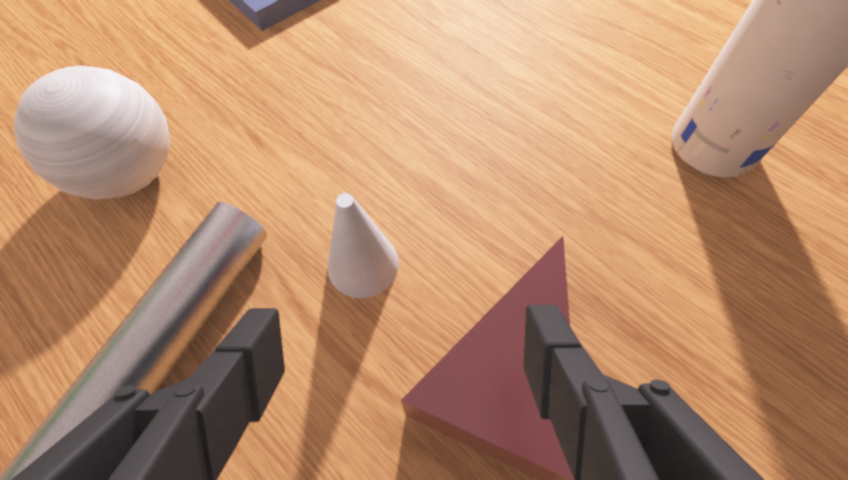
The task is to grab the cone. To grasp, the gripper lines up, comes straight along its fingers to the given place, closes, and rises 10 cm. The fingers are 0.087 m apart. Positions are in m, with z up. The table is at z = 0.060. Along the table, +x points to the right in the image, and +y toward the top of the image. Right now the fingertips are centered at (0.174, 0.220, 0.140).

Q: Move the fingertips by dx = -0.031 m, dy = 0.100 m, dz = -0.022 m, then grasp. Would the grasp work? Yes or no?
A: No

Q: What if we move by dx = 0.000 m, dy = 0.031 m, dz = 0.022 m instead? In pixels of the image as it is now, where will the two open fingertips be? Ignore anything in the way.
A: (278, 236) and (525, 233)

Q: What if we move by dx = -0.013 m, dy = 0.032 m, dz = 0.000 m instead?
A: (260, 260) and (482, 257)
